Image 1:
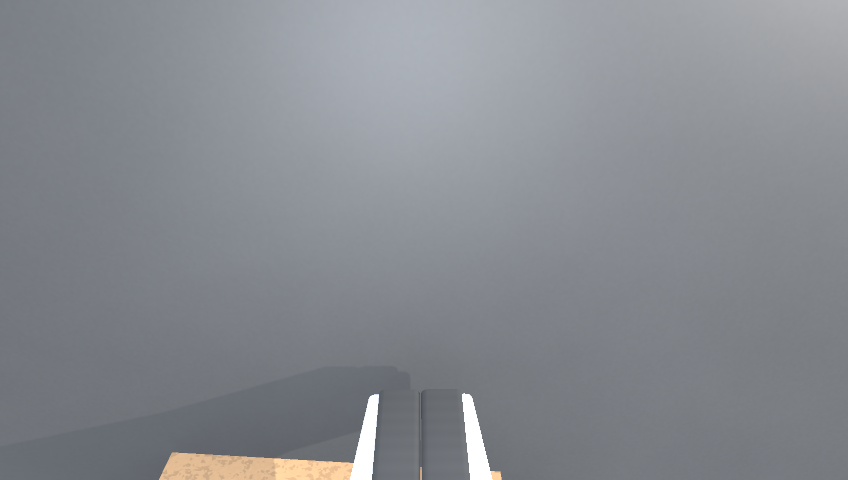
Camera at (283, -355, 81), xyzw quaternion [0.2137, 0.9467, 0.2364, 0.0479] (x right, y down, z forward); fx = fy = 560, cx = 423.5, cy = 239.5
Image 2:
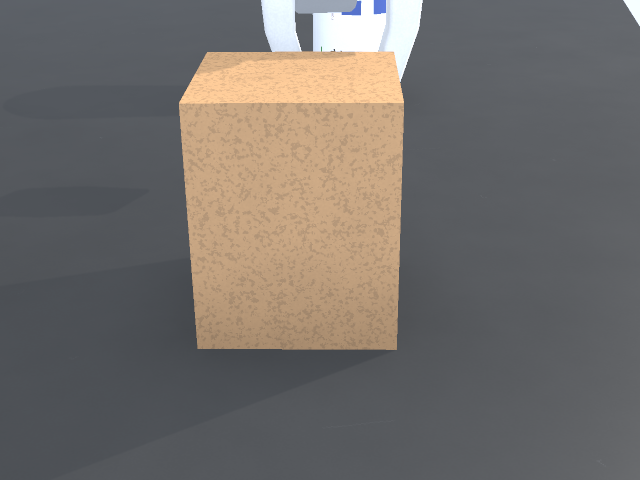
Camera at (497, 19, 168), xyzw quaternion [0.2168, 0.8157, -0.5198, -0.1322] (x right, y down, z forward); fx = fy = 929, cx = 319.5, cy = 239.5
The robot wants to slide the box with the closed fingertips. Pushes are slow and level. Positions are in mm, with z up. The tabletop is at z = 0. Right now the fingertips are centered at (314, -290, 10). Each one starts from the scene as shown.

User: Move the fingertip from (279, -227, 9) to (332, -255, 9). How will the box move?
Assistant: It slides, and turns counterclockwise by about 30° (seen from above).

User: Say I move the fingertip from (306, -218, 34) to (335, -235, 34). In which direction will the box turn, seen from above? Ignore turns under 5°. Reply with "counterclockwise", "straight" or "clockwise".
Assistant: straight

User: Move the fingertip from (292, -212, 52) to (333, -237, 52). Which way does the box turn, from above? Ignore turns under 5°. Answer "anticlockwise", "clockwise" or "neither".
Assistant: neither

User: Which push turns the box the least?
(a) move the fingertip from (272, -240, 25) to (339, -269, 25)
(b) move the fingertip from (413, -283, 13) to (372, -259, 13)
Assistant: (b)
